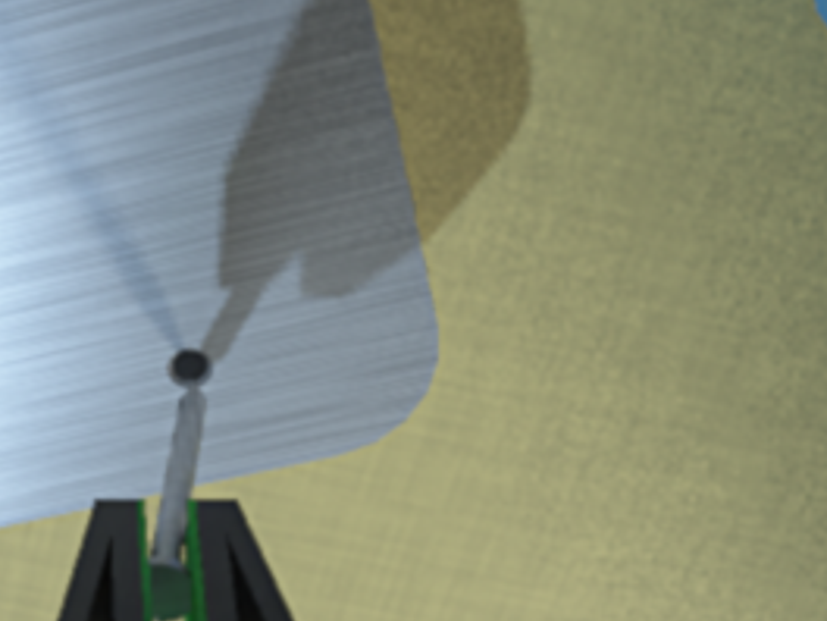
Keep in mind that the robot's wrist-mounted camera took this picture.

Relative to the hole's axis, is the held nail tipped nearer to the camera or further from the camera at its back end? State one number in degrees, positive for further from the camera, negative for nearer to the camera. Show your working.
If it were straight, the held nail would be seen about 30° from end-on
It's seen about 28° from end-on
Its back end leans 30 - 28 = 2° nearer to the camera, so its tip points further from the camera
Answer: -2
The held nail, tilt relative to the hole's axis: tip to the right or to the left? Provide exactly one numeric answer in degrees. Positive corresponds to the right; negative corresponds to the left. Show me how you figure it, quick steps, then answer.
Tip at [196, 383]
30 mm back along its center line: [164, 565]
If it were straight, that would be at [193, 578]
The difference has a component of 29.6 px to the left
At about 12.84 px/mm, that's 29.6 / 12.84 = 2.3 mm
Its back end leans asin(2.3 / 30) = 4° that way, so its tip points to the right
Answer: 4
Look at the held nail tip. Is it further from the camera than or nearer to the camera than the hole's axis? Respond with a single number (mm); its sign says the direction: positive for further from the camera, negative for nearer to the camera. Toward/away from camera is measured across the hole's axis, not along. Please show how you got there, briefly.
Tip at [196, 383], hole at [190, 367]
Gap along the axis ≈ 1.2 mm
Pushed straight in, it lands at [196, 376]
Its miss has a component of 8.9 px further from the camera
Scale that way ≈ 9.59 px/mm
Offset = 8.9 / 9.59 = 0.9 mm
Answer: 0.9
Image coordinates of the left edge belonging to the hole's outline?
[171, 367]
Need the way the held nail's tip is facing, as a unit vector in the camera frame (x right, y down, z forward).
[0.14, -0.54, 0.83]
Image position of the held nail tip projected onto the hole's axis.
[190, 374]
